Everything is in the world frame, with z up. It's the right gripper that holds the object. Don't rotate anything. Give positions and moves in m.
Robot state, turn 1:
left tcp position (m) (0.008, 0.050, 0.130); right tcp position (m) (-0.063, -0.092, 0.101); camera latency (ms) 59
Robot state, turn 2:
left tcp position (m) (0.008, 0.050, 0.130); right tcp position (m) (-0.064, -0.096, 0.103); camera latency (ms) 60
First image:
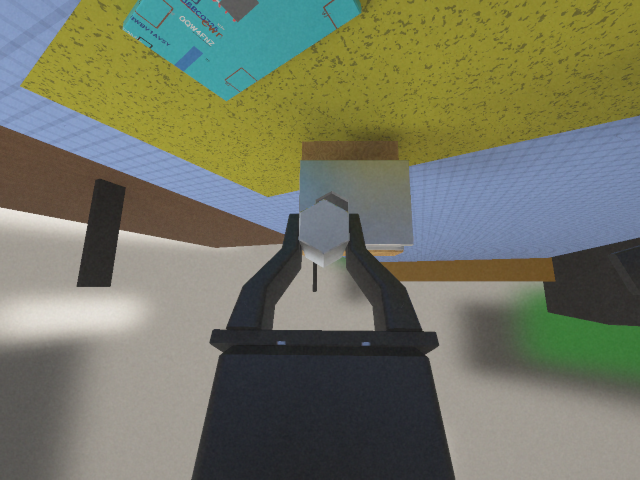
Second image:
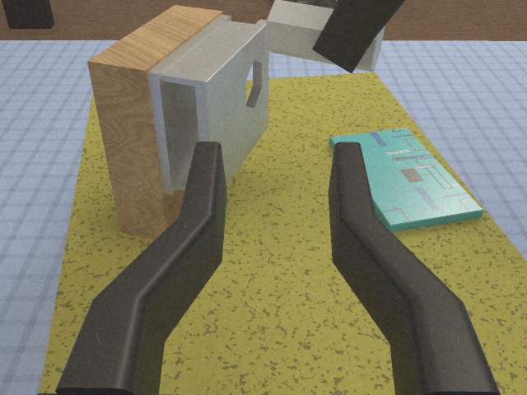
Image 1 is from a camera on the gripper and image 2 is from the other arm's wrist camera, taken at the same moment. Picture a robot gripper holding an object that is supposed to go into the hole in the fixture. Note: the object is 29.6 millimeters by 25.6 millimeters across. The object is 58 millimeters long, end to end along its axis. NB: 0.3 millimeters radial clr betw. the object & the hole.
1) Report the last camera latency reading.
60 ms
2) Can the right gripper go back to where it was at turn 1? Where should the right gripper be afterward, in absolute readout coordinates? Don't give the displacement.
(-0.063, -0.092, 0.101)
